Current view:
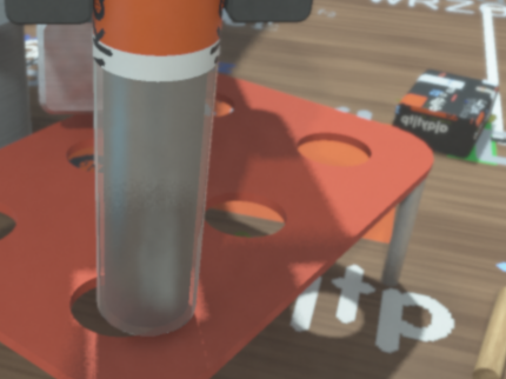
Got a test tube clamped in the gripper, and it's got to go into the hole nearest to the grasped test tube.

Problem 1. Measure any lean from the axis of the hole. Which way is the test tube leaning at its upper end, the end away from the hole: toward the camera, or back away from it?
Toward the camera

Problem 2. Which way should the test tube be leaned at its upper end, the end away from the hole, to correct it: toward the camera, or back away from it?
Back away from it

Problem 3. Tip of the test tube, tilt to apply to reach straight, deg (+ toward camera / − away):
3°

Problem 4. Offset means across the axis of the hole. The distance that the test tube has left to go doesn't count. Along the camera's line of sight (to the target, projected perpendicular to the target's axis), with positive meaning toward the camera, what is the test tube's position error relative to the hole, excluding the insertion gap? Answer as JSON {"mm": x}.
{"mm": 2.4}

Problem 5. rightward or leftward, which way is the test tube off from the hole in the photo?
rightward

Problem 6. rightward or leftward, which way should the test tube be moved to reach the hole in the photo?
leftward
